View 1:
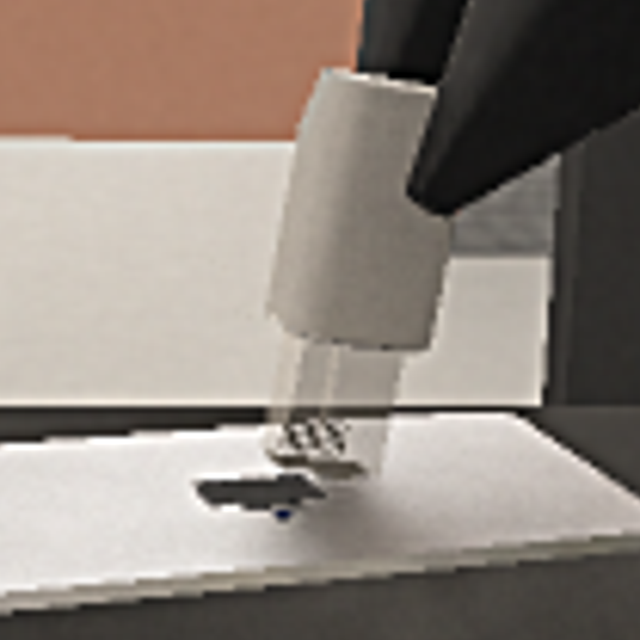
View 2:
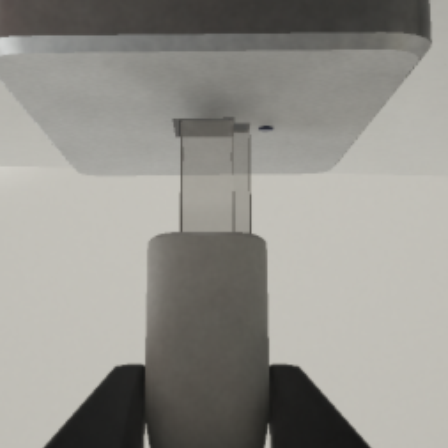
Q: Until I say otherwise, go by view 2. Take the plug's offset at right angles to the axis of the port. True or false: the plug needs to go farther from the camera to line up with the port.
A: True
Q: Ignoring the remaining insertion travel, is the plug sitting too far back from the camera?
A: No.
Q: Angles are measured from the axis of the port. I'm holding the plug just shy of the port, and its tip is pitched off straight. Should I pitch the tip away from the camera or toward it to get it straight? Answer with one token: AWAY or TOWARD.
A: TOWARD
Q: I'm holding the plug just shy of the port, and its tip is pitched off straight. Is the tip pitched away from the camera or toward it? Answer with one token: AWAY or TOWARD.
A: AWAY
